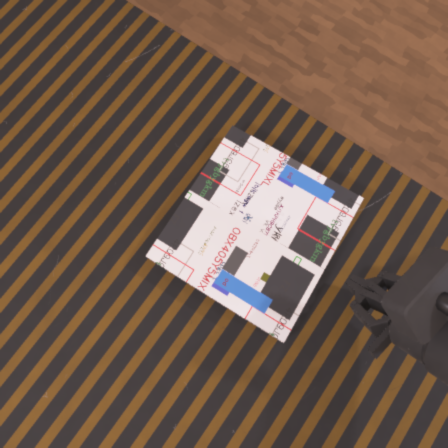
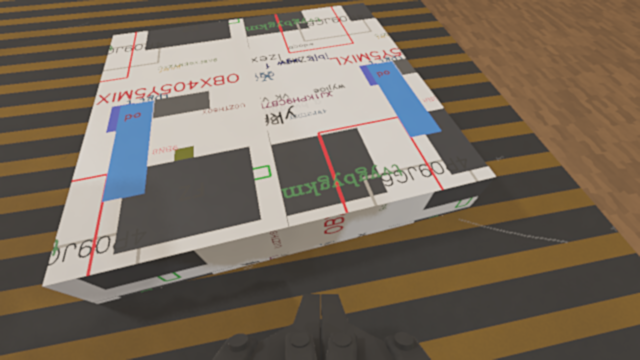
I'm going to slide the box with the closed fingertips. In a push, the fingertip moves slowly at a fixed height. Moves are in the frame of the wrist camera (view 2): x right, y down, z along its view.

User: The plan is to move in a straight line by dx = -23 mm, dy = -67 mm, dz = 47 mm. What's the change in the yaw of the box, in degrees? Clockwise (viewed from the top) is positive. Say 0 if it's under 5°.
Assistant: 0

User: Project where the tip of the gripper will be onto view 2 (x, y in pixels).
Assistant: [275, 139]
